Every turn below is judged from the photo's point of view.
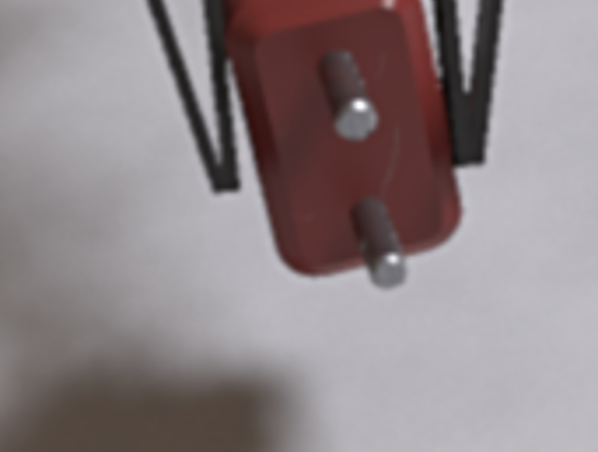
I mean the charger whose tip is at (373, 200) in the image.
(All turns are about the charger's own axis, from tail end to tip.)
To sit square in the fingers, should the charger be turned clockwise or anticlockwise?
Clockwise

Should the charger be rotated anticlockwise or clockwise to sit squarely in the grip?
Clockwise
